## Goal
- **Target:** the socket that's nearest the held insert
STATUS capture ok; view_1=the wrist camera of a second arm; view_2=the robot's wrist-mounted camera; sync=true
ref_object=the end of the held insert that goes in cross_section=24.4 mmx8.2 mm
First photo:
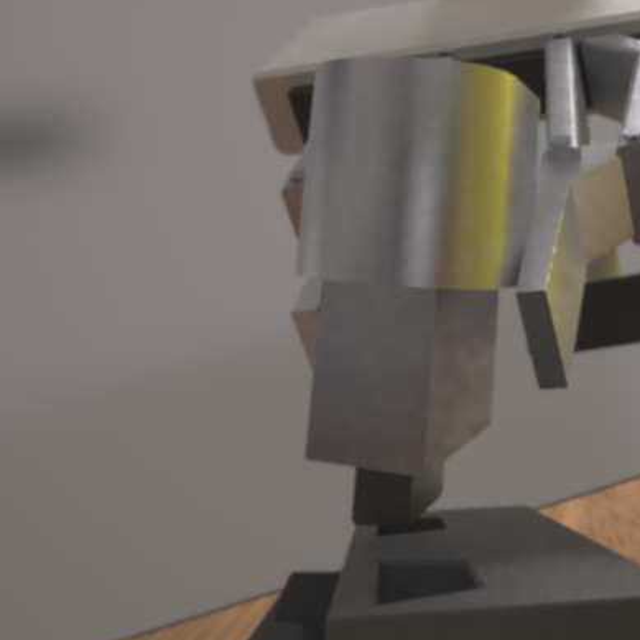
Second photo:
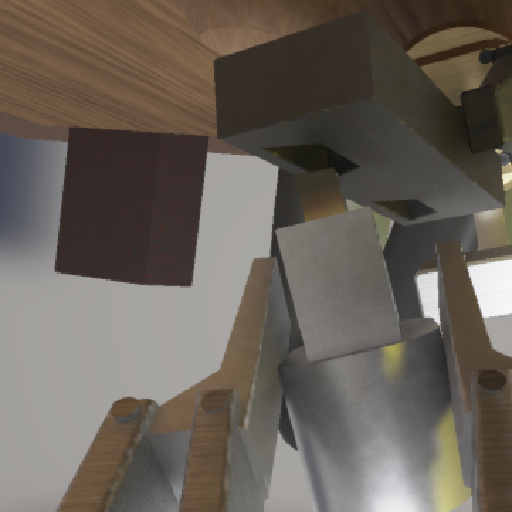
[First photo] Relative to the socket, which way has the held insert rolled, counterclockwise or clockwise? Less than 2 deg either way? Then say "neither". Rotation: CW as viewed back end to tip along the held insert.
Clockwise
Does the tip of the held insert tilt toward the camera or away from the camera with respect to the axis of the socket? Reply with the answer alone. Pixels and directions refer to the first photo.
Away
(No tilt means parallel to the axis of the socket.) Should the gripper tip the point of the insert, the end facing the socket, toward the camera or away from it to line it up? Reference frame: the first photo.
Toward the camera
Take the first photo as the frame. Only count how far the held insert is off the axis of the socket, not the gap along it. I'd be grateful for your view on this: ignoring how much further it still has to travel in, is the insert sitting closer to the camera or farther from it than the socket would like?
closer
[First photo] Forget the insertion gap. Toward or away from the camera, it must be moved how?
Away from the camera
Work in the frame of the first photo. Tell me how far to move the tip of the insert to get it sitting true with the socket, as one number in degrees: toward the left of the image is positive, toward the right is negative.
-5°
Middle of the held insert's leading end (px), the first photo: (403, 506)
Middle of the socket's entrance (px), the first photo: (410, 524)
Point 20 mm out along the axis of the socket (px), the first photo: (409, 396)
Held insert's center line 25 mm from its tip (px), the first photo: (415, 350)
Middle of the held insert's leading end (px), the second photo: (319, 176)
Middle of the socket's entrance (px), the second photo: (319, 161)
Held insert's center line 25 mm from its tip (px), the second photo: (346, 287)
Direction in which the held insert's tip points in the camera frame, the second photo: [-0.24, -0.97, -0.06]
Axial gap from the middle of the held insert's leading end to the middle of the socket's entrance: 2.8 mm
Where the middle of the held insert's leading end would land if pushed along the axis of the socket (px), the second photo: (318, 164)
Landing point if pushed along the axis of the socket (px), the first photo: (403, 526)
